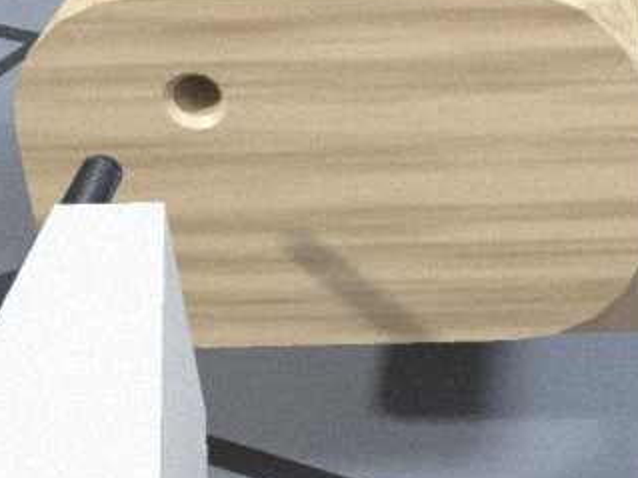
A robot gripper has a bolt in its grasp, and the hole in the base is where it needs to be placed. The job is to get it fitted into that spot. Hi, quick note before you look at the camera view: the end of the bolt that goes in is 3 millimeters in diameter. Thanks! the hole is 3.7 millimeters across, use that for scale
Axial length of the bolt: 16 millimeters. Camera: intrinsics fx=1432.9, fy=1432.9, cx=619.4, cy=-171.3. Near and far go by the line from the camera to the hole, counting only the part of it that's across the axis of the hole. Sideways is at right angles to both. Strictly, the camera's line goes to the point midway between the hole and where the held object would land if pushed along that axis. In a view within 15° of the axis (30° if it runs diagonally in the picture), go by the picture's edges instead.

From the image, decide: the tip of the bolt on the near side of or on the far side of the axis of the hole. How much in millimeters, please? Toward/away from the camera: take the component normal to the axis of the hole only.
Far side, 3.0 mm
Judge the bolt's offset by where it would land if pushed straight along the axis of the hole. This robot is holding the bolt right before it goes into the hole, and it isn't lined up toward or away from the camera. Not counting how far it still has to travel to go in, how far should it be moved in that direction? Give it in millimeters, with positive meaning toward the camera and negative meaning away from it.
+3.0 mm
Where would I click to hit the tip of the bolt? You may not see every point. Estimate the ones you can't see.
[102, 170]
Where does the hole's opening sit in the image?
[194, 101]
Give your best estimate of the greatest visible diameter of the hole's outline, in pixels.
50 px
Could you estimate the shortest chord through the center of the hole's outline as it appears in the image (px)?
41 px
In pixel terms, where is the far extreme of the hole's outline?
[185, 119]
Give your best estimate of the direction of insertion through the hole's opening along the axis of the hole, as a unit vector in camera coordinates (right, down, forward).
[-0.01, -0.38, 0.92]
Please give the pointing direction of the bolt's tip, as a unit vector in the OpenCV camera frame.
[-0.01, -0.38, 0.92]
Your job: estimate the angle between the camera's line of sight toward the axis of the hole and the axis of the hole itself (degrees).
36°
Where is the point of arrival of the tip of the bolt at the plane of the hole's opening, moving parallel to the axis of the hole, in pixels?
[134, 111]
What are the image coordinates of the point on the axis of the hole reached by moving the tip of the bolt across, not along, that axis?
[167, 159]
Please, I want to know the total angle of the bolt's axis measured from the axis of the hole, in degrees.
0°
